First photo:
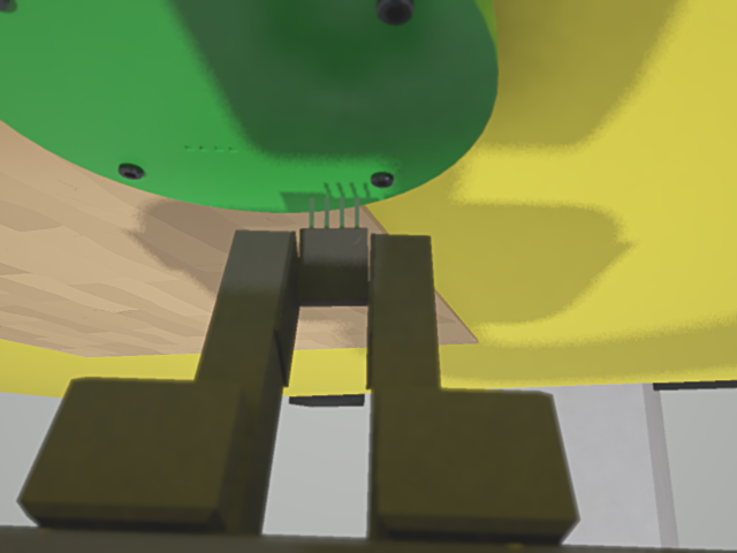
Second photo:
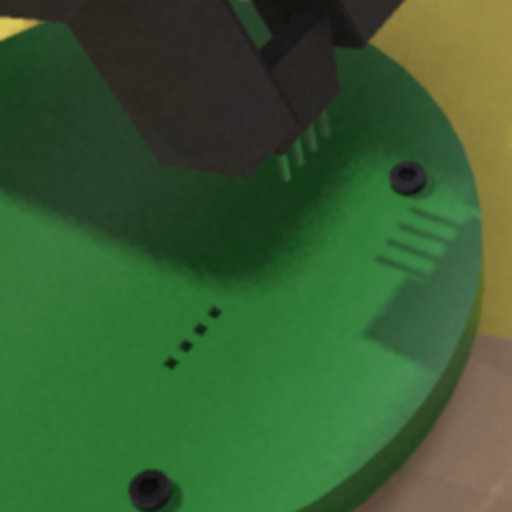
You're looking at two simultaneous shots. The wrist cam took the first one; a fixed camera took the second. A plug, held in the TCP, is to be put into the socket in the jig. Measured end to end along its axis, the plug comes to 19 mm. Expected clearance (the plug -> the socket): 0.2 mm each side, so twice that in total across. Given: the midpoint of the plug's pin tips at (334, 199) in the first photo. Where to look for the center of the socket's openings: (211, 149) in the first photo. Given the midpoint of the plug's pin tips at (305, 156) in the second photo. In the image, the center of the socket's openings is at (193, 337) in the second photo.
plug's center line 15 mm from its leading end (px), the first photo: (333, 282)
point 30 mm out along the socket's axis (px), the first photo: (189, 317)
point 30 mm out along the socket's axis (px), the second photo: (146, 172)
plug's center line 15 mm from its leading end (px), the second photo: (289, 64)
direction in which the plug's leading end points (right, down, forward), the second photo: [0.04, 0.73, 0.68]
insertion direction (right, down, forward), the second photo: [0.02, 0.68, 0.73]
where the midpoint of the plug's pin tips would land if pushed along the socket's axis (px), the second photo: (313, 201)
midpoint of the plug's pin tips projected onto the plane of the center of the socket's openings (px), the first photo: (337, 154)

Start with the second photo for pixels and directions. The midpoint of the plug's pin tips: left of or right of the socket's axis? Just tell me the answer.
right

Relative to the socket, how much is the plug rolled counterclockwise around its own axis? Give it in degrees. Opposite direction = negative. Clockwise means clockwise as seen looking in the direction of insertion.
+1

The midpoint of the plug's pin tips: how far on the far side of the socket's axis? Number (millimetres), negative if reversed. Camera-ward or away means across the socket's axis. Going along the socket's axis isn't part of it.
+14.3

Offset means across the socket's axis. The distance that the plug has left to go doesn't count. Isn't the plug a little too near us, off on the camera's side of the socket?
No

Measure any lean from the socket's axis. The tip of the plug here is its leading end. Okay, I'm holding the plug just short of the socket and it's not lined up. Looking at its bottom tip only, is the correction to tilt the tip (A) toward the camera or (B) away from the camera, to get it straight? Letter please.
B
